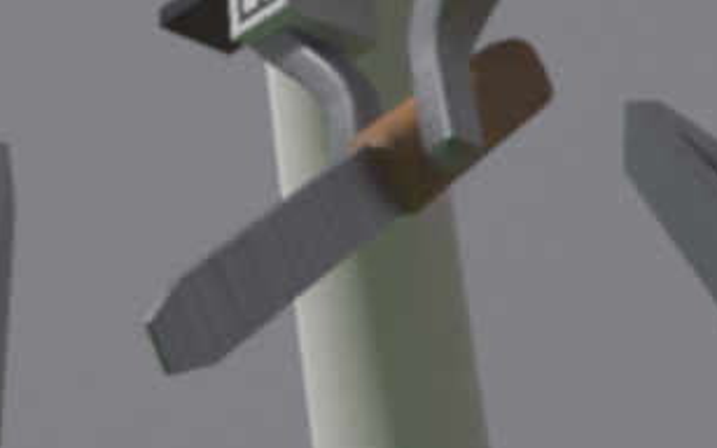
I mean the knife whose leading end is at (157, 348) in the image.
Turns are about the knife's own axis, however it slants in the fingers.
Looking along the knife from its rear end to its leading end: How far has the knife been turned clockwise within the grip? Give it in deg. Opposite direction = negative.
-10.7
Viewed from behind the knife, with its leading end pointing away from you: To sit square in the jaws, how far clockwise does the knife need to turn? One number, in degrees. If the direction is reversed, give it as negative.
+10.7
